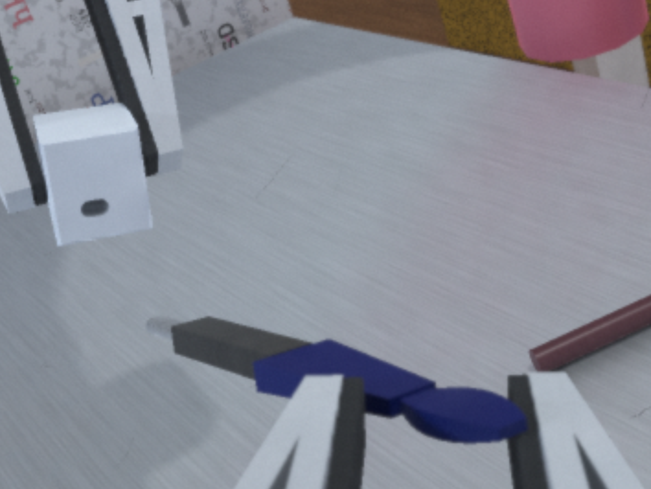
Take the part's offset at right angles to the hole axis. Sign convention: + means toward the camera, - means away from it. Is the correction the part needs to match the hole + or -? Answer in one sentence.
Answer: The correction is +.

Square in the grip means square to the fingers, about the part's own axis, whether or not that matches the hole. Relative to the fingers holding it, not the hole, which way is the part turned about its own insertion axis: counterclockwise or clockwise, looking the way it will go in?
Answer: Counterclockwise

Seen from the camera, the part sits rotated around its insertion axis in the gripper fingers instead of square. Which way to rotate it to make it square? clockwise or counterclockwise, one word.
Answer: clockwise

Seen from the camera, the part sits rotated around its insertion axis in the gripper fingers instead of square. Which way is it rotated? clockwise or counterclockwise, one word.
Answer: counterclockwise

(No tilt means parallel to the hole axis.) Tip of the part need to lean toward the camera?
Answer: Yes

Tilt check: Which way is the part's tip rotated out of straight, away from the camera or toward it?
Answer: The tip is rotated 10° away from the camera.

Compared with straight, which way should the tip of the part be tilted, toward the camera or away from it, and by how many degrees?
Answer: Toward the camera, 10°

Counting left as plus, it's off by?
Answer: -3 mm

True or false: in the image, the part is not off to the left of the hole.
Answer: True

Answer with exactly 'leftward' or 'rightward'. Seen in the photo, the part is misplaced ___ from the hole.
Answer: rightward

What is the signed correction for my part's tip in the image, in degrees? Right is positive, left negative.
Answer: 19°
